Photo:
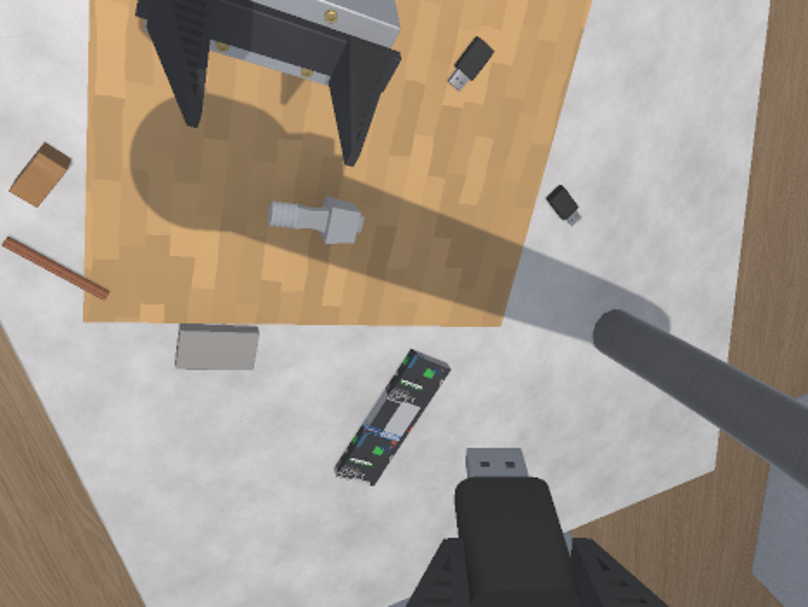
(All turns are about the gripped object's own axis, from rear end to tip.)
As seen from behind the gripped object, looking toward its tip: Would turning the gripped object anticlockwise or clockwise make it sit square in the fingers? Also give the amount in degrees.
2° anticlockwise
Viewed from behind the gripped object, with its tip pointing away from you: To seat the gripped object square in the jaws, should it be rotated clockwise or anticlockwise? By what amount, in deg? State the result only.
2° anticlockwise
